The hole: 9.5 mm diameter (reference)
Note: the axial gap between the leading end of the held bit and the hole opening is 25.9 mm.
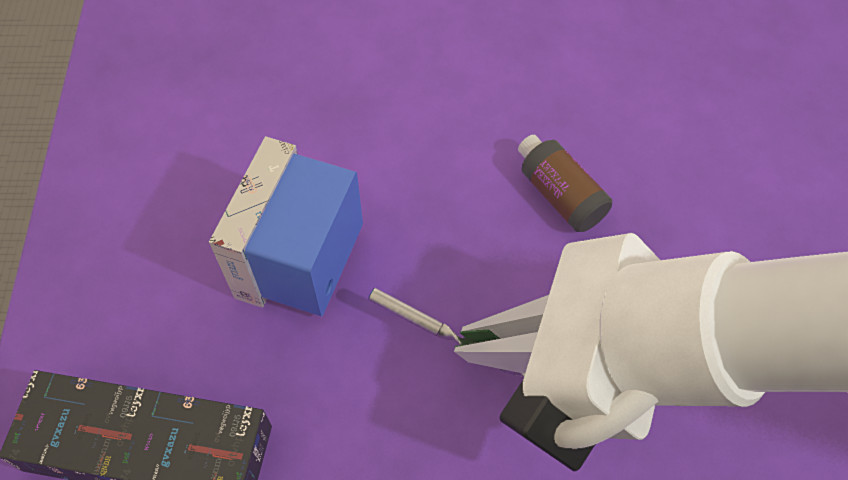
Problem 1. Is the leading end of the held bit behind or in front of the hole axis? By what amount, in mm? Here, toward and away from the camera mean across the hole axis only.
Unclear from this view: somewhere between 2 mm in front and 9 mm behind. A closer look or another angle would help.
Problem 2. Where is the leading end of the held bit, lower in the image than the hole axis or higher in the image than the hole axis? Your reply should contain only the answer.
Higher
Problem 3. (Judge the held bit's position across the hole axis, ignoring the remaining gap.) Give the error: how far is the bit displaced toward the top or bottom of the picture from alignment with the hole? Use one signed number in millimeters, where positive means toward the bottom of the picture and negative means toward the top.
-4 mm
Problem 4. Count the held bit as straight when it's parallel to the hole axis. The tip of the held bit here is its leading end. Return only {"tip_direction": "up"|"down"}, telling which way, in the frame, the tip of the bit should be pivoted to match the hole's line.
{"tip_direction": "down"}
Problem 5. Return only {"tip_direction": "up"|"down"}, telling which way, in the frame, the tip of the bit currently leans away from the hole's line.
{"tip_direction": "up"}
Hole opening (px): (329, 287)
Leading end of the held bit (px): (371, 293)
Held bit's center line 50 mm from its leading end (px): (443, 331)
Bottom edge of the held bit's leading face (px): (368, 298)
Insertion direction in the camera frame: [-0.95, -0.29, 0.15]
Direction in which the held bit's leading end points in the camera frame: [-0.88, -0.46, 0.09]
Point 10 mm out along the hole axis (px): (344, 292)
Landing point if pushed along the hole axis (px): (331, 280)
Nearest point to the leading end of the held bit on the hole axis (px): (368, 299)
